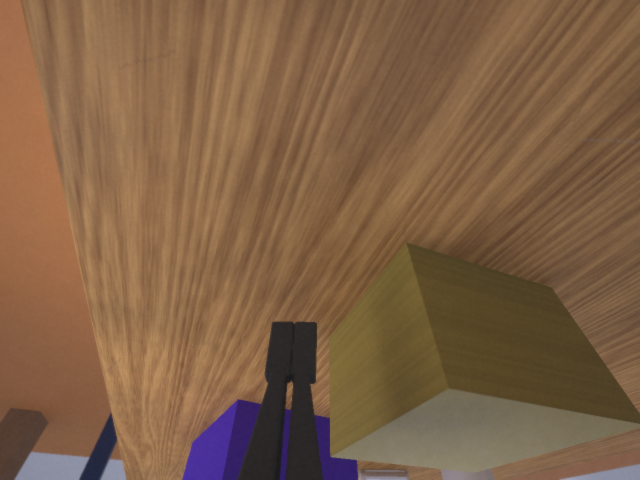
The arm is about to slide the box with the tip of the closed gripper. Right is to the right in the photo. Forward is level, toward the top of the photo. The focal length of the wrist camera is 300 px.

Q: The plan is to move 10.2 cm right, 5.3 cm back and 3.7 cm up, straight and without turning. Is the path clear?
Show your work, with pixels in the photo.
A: Path of the gripper's tip: [294, 326] to [525, 467]
Height above the table: 2.4 cm to 6.1 cm
After 2.5 cm, a finger hits the box at [371, 416].
Answer: No
